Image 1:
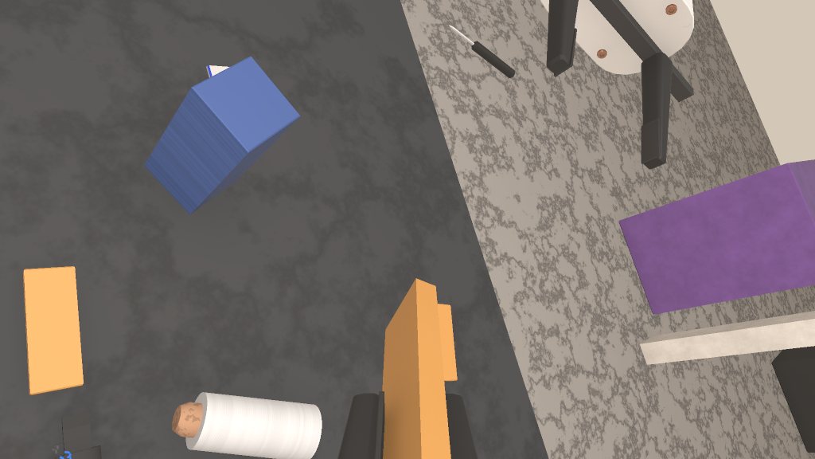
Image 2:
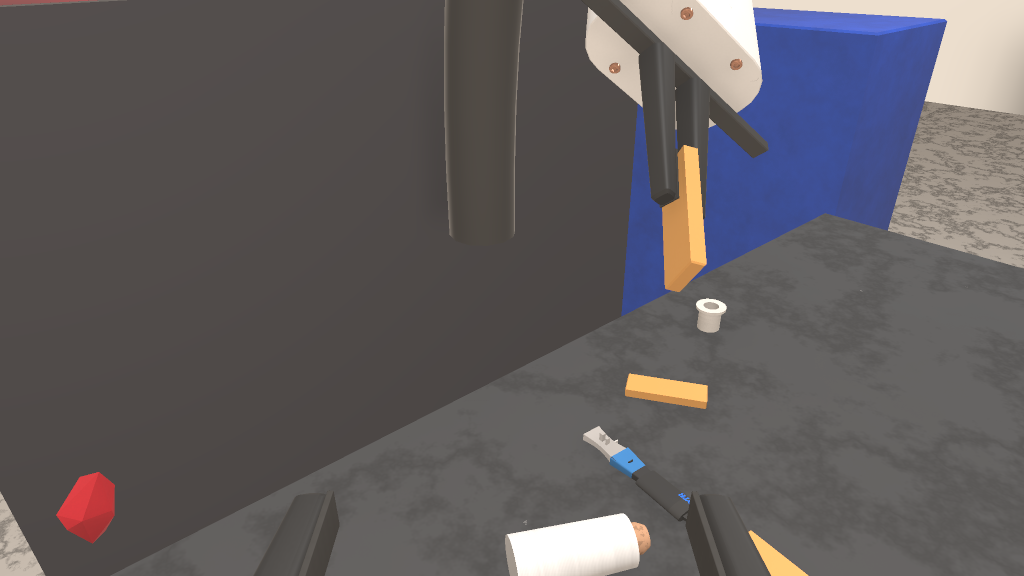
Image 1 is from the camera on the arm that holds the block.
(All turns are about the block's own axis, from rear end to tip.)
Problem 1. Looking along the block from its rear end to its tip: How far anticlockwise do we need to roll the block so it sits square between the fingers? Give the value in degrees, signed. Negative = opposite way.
26
